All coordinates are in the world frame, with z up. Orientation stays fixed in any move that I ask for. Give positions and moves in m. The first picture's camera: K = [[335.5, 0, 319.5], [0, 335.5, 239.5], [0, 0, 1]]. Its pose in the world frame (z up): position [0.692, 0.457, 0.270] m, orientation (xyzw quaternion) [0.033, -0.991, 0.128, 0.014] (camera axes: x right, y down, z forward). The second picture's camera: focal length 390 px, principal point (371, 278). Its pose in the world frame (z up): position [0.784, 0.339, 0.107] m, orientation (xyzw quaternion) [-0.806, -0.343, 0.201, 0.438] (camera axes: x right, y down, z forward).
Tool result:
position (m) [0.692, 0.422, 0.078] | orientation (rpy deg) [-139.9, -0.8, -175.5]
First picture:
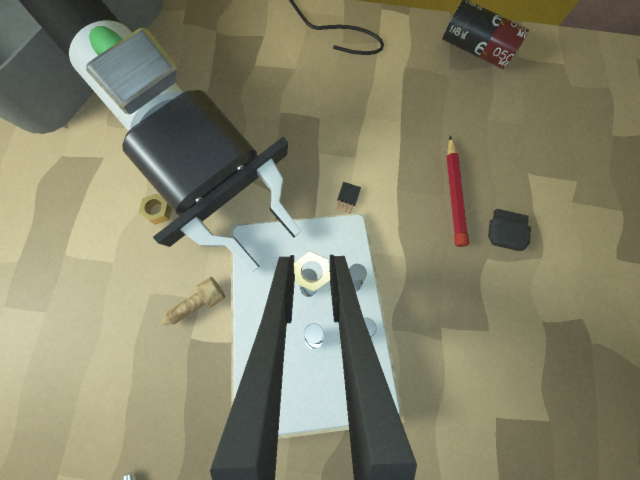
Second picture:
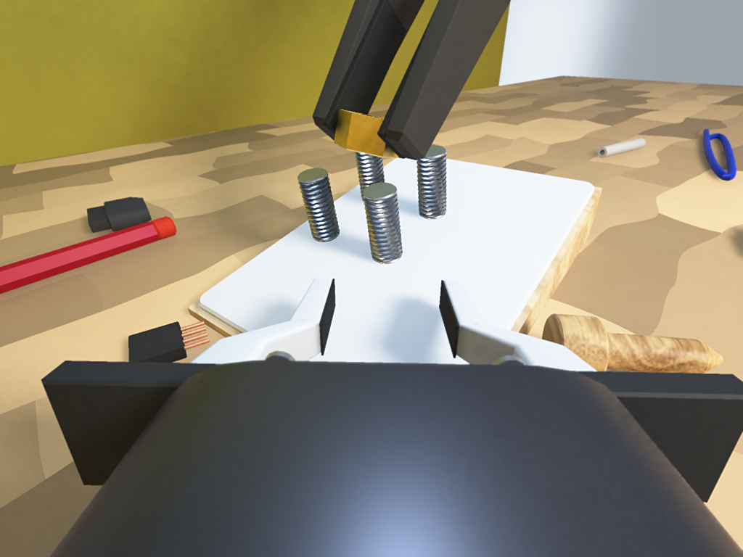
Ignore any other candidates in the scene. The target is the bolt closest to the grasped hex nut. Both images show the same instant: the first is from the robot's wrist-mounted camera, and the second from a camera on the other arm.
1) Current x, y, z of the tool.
[0.692, 0.422, 0.078]
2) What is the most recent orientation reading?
[-139.9, -0.8, -175.5]
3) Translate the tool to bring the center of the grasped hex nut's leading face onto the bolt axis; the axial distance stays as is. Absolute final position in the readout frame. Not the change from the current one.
[0.695, 0.422, 0.078]
